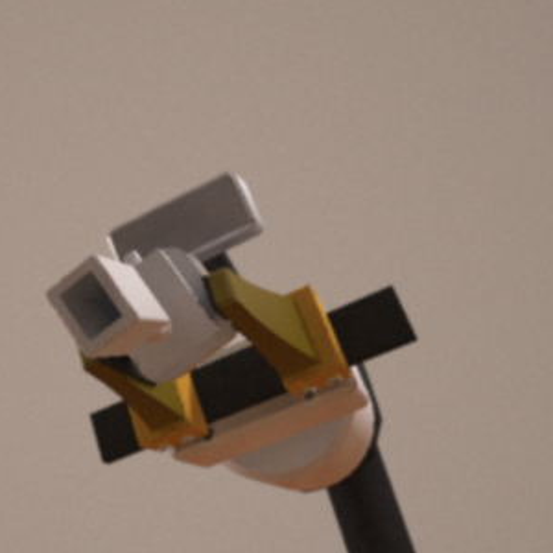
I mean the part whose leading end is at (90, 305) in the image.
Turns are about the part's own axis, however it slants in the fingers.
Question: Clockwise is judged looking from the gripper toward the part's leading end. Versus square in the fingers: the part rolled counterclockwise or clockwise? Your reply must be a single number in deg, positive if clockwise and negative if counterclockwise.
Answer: +12.7
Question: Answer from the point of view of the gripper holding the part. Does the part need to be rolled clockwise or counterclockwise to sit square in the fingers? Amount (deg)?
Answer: 12.7 degrees counterclockwise
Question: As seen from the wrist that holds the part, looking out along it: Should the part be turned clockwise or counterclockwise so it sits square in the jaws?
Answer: Counterclockwise
